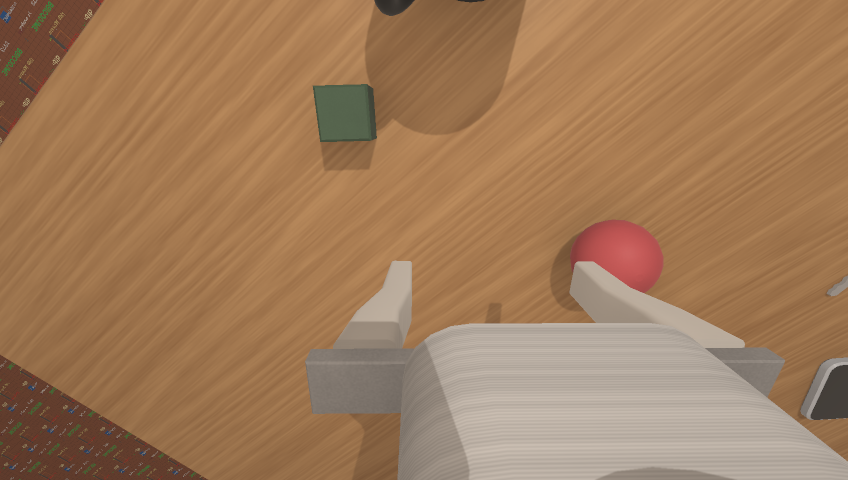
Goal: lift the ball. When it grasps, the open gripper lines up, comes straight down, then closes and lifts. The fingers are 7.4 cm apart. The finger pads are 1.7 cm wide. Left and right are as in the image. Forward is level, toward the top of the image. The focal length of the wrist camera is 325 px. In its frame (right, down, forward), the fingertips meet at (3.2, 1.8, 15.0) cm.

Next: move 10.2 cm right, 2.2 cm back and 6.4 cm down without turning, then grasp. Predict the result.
It's held firmly, and lifts cleanly.

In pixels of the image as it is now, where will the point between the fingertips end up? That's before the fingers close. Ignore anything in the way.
(620, 262)
